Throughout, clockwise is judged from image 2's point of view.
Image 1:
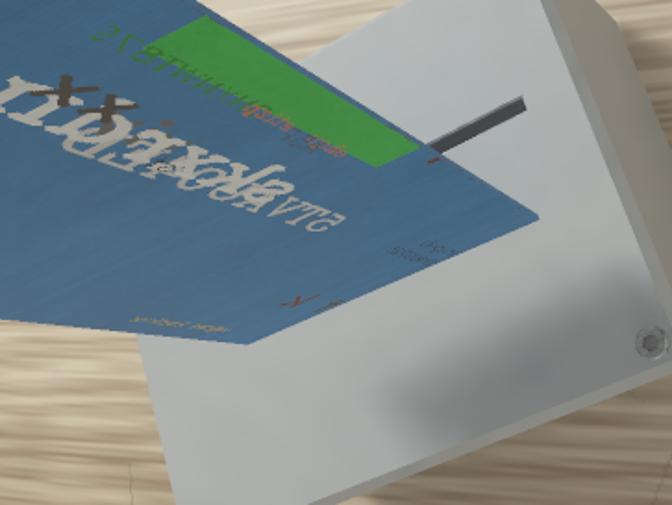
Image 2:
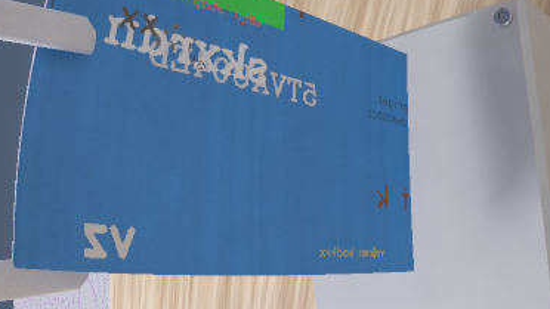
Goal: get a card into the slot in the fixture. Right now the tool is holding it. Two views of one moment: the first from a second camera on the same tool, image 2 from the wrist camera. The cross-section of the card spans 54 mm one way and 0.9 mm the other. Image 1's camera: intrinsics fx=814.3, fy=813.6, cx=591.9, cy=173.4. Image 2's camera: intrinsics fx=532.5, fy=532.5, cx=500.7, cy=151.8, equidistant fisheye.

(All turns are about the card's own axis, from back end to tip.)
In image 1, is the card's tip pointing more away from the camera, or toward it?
Away
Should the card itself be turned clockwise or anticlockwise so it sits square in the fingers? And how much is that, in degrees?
Clockwise, 10°
